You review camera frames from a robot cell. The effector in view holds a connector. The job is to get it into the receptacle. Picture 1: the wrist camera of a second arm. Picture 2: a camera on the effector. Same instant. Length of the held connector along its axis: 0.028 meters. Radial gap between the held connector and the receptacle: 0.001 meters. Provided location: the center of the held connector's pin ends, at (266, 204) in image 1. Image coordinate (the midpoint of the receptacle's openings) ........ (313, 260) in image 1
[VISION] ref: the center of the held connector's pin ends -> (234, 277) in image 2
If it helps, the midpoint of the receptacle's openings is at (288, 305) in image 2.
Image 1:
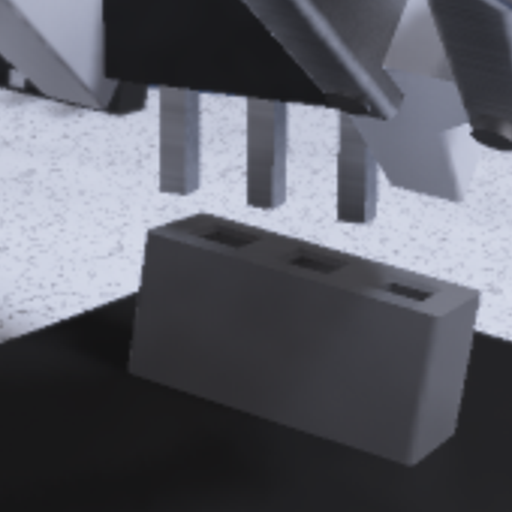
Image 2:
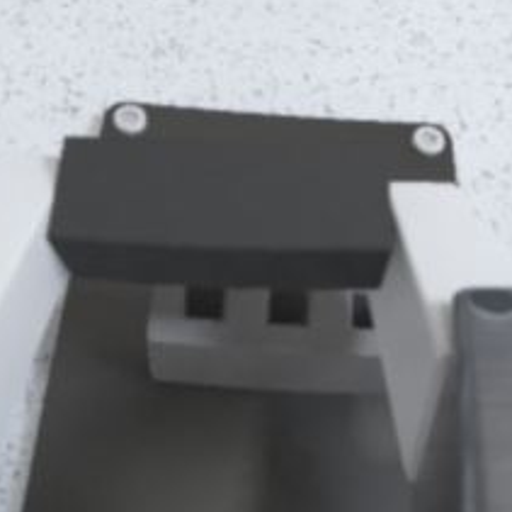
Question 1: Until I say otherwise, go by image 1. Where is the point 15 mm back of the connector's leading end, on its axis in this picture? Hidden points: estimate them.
(267, 83)
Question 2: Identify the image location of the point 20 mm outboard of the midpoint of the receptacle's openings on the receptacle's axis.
(340, 97)
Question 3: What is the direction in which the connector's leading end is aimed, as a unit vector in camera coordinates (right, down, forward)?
[-0.02, 0.95, 0.30]
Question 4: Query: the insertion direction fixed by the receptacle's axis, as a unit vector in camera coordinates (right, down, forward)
[-0.16, 0.96, 0.24]
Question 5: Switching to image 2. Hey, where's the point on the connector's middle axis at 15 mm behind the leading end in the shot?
(227, 238)
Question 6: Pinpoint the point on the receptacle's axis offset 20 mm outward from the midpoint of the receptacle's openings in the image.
(306, 241)
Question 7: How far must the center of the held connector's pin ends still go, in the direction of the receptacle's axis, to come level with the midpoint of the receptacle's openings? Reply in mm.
5 mm
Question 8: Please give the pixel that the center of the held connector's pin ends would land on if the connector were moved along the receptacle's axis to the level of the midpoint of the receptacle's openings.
(233, 291)
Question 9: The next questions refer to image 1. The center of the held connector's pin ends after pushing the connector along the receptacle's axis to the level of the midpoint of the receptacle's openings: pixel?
(260, 241)
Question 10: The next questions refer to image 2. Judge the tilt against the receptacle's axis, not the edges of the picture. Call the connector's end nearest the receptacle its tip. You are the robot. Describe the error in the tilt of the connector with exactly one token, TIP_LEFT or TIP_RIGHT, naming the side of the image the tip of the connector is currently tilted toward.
TIP_RIGHT
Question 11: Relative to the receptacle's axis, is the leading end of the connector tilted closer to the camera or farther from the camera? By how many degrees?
7° farther
